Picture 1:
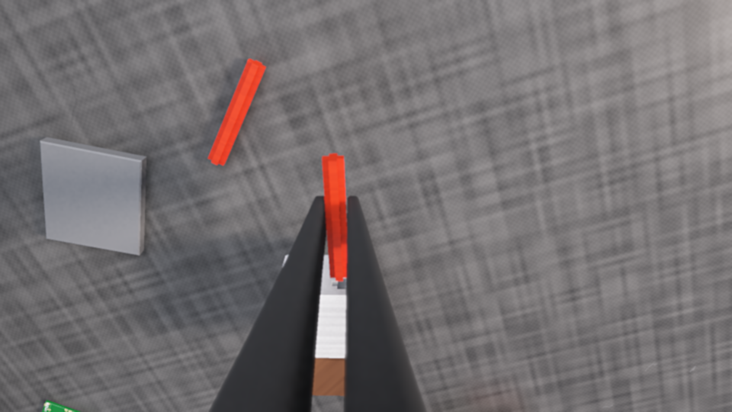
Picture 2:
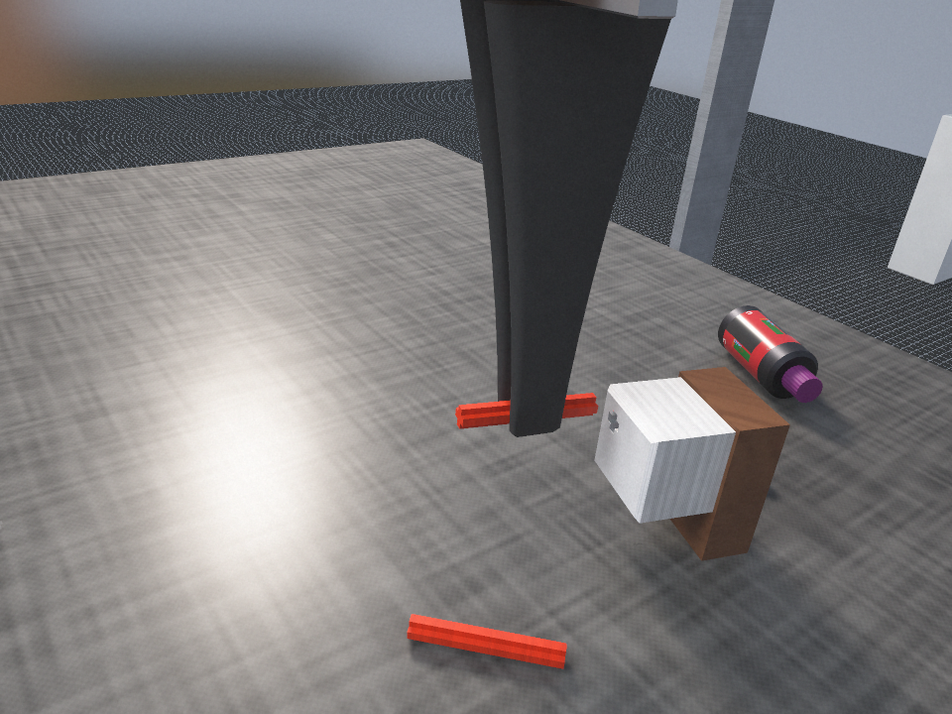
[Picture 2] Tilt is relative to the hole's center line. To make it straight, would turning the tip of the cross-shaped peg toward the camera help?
Yes

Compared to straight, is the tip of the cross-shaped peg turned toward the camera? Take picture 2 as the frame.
No

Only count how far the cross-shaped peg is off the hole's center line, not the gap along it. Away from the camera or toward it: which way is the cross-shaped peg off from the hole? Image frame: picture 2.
toward

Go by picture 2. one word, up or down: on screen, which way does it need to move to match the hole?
down
